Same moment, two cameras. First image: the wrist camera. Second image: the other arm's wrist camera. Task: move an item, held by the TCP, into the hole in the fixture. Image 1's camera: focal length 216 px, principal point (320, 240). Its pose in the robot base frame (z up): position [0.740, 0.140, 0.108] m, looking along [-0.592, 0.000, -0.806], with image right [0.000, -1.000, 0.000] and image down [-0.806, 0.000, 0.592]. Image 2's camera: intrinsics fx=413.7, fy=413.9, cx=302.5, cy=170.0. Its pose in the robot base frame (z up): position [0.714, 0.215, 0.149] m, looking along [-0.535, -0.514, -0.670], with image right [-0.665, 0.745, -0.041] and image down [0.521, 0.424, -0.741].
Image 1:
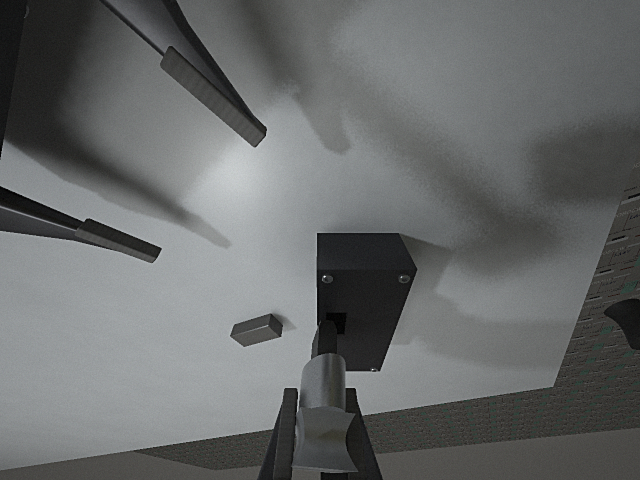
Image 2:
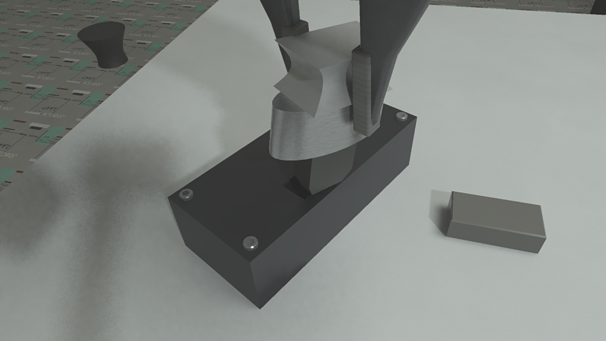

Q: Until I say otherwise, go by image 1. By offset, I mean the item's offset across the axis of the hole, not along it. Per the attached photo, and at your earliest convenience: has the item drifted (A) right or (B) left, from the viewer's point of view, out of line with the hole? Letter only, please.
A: B
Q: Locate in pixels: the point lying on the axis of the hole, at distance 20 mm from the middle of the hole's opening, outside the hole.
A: (338, 358)
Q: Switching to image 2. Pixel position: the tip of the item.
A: (321, 182)
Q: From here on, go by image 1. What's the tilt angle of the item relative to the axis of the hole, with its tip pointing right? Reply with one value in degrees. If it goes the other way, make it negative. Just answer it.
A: +4
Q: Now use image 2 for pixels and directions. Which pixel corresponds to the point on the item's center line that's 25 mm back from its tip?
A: (328, 131)
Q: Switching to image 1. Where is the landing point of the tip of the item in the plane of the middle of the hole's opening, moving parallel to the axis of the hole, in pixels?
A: (324, 321)
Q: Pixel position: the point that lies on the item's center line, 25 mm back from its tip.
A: (322, 373)
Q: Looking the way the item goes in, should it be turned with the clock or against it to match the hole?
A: Against it
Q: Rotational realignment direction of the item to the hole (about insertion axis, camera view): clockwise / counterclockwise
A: counterclockwise
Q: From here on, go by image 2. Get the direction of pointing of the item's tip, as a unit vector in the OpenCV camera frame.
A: [-0.07, 0.76, 0.65]
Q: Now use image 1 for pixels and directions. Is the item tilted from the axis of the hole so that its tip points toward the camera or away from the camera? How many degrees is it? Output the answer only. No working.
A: toward, 5°
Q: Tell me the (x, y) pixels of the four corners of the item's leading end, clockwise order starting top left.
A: (321, 319), (333, 320), (327, 332), (316, 330)
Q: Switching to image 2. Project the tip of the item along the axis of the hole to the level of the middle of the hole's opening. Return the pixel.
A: (321, 187)
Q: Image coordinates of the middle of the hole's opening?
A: (312, 176)
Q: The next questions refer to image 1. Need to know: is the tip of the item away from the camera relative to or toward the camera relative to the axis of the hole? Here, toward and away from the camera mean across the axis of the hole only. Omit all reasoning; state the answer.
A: toward
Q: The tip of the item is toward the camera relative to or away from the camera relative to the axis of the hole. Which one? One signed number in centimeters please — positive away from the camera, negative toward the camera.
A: -0.31
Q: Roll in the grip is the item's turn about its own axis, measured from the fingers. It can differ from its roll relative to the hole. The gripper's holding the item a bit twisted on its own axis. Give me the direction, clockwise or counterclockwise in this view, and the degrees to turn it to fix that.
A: Counterclockwise, 11°
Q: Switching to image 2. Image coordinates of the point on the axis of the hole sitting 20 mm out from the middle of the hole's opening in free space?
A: (311, 138)
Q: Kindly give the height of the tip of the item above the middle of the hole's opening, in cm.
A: 0.28 cm
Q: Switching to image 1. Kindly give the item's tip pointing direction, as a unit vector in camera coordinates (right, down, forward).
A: [0.06, -0.66, 0.75]
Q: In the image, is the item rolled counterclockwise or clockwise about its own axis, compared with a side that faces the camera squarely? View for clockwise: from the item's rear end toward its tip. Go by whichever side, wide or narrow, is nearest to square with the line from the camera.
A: clockwise
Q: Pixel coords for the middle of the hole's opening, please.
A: (336, 324)
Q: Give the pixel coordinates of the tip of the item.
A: (324, 326)
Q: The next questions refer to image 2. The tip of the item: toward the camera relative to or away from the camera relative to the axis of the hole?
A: toward
